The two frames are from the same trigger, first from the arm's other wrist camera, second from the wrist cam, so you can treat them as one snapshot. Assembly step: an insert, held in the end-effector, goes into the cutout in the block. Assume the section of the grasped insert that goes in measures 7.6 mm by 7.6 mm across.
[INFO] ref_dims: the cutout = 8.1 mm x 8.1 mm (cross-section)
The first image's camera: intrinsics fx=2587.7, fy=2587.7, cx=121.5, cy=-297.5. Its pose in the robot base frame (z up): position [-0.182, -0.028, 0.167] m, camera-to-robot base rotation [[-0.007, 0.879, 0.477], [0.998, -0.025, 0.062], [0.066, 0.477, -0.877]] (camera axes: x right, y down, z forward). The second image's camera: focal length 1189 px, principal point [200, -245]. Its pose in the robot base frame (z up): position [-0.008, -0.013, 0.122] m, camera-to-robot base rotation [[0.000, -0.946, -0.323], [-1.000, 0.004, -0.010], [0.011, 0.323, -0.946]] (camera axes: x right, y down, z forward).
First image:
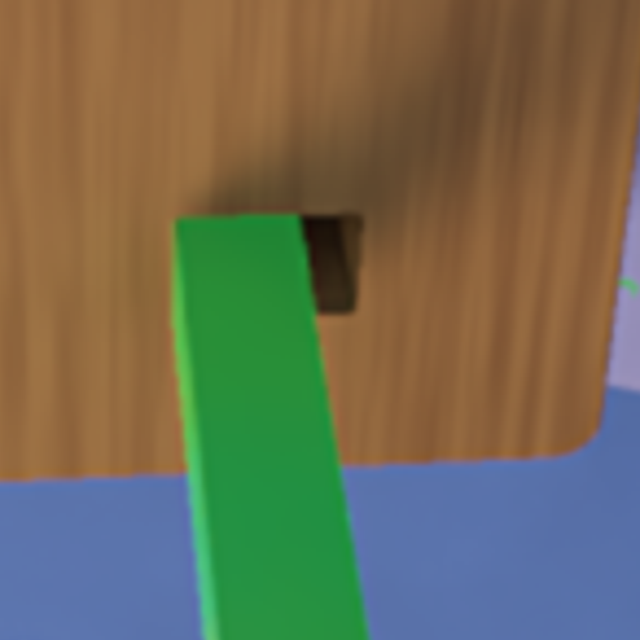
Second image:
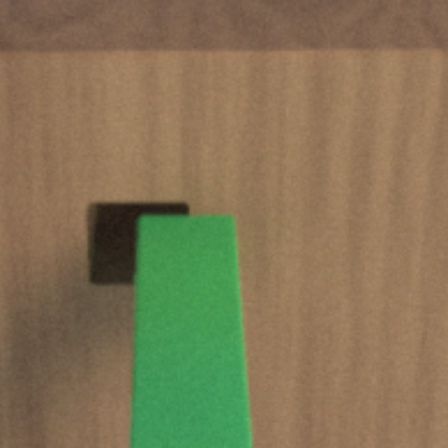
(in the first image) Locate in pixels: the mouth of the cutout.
[295, 266]
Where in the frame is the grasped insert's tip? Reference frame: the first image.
[234, 262]
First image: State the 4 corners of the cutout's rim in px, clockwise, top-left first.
[232, 217], [364, 212], [357, 314], [228, 319]
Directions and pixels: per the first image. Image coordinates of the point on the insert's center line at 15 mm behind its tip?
[258, 442]
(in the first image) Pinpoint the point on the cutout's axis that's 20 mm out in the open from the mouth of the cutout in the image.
[341, 509]
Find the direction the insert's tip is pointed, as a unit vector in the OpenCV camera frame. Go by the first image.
[-0.05, -0.49, 0.87]
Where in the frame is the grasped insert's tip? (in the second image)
[186, 253]
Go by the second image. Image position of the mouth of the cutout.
[138, 244]
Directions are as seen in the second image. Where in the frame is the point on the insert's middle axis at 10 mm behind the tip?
[188, 352]
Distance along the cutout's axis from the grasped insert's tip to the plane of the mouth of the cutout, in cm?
0.02 cm
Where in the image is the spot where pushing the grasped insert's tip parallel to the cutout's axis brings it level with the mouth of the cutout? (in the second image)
[186, 251]
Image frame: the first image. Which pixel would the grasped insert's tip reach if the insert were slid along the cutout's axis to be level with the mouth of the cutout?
[234, 259]
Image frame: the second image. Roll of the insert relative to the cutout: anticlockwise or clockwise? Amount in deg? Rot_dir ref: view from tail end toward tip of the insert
0°
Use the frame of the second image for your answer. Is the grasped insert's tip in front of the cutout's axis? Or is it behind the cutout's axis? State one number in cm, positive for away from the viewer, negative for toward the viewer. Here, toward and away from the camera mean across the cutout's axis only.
0.06
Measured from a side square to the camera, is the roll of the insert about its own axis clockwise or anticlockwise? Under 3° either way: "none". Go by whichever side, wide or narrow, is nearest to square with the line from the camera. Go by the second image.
none
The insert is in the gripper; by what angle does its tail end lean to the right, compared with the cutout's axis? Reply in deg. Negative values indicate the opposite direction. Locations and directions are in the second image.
1
